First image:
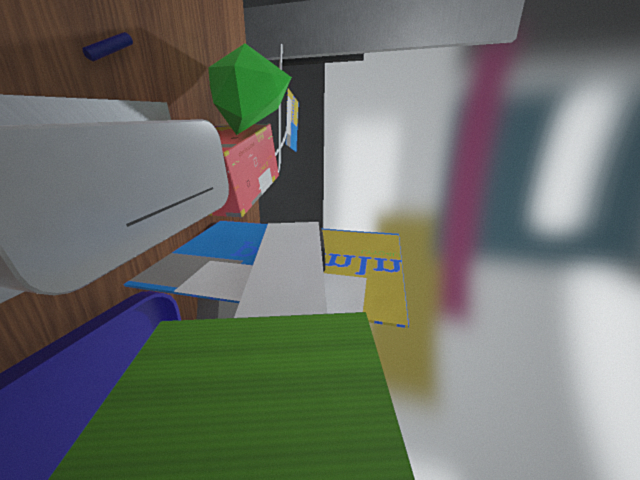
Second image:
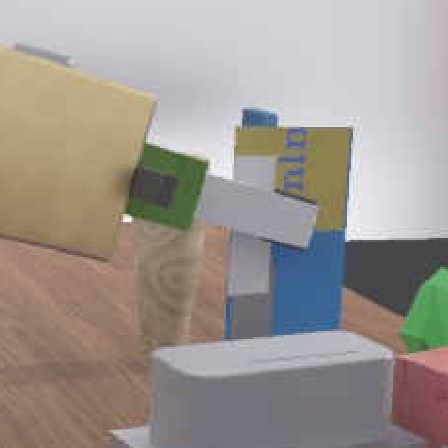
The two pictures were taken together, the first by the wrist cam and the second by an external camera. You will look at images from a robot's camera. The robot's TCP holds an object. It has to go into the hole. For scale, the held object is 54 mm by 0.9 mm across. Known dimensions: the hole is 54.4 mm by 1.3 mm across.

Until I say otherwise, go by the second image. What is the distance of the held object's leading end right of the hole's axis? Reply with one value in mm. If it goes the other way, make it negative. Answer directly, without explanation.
-9.9

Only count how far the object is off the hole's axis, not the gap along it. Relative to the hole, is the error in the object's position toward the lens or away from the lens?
Toward the lens

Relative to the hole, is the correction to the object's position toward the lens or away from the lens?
Away from the lens
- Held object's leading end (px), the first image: [183, 246]
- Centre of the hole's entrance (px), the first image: [178, 202]
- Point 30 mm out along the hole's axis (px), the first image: [237, 206]
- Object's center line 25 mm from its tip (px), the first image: [238, 251]
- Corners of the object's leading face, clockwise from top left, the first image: [127, 281], [218, 221], [219, 223], [128, 283]
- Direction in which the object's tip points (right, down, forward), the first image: [-0.97, -0.08, 0.21]
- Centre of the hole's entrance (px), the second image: [305, 356]
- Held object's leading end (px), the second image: [283, 335]
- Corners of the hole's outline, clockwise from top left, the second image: [251, 362], [356, 350], [357, 351], [252, 363]
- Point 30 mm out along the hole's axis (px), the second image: [310, 288]
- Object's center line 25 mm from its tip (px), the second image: [286, 275]
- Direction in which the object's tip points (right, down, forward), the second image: [-0.08, 0.98, 0.21]
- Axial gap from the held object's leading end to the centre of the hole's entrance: 14.1 mm
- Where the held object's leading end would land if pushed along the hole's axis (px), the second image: [281, 368]
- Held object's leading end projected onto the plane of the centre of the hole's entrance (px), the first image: [154, 243]

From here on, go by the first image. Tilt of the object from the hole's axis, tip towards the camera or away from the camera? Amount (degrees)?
0°

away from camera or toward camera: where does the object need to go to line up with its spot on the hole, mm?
away from camera, 12.0 mm
